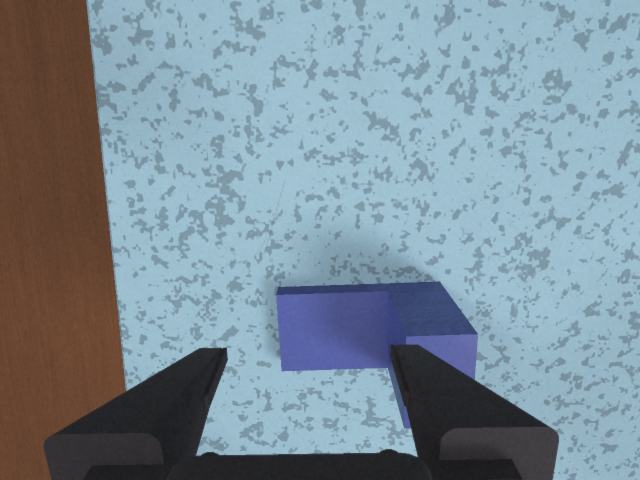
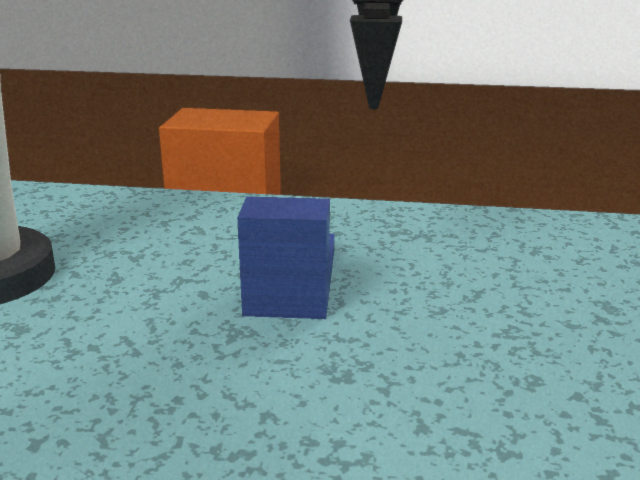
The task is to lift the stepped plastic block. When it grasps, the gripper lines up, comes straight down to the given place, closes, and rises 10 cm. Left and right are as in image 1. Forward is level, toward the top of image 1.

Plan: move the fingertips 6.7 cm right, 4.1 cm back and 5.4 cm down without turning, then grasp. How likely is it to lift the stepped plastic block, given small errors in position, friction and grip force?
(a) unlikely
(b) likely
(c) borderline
c

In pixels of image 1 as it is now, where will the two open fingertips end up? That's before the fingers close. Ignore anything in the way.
[394, 368] and [507, 366]

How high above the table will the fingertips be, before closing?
6.7 cm

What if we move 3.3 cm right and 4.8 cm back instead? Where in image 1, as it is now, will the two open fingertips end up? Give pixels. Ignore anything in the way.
[326, 469] and [474, 467]

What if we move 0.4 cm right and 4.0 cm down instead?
[256, 302] and [384, 300]

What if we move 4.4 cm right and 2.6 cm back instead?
[358, 418] and [513, 416]
